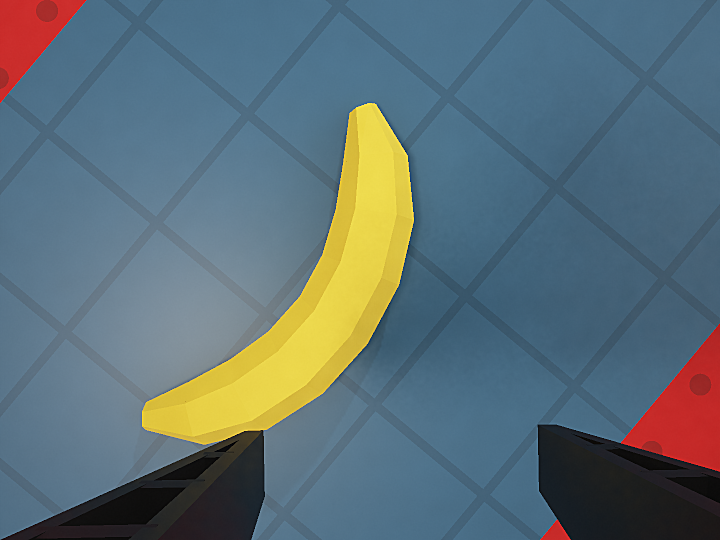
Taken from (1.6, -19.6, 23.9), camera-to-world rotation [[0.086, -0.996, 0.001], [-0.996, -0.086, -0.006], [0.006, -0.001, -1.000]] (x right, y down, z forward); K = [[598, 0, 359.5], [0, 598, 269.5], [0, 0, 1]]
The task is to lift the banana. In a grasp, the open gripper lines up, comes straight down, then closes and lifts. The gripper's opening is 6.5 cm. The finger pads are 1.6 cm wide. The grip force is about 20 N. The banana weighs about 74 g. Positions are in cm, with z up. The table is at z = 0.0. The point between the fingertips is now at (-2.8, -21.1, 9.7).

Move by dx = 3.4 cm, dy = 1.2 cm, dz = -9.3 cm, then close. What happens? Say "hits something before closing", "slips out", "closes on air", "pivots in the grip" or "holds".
holds

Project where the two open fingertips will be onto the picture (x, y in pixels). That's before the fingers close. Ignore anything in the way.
(278, 297) and (443, 294)

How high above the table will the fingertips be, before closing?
0.4 cm

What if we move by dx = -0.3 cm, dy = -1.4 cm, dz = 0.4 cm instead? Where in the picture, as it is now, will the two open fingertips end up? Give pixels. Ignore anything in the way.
(319, 488) and (602, 482)

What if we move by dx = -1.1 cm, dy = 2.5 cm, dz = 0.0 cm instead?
(155, 499) and (430, 493)

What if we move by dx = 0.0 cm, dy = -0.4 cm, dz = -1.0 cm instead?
(285, 452) and (541, 447)
